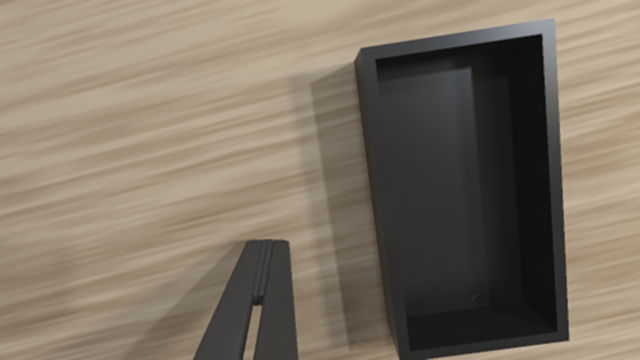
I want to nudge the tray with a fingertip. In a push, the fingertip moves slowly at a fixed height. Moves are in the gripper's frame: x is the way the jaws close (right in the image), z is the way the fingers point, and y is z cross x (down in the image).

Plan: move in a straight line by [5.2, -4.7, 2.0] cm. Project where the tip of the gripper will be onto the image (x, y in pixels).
[405, 113]

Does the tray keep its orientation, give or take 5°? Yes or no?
No
